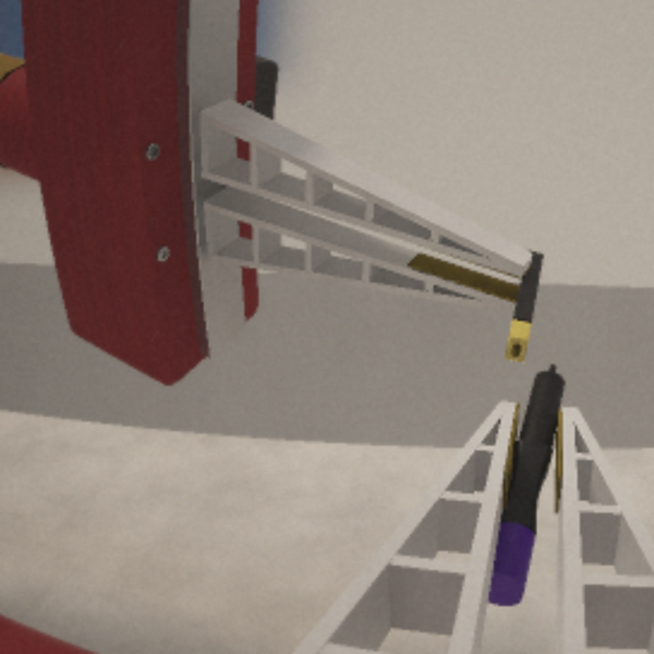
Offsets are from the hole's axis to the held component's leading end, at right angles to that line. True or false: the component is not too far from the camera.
False

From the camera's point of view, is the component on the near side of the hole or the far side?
The far side.

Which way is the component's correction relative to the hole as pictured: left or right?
Left

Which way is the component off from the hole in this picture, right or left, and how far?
Right, 8.9 mm

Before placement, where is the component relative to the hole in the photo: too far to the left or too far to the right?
It's too far to the right.

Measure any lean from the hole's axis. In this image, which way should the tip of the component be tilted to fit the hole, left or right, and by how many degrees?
Left, 4 degrees

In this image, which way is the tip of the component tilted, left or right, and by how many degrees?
Right, 4 degrees

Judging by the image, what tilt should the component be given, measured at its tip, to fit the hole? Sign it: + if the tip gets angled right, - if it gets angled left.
-4°
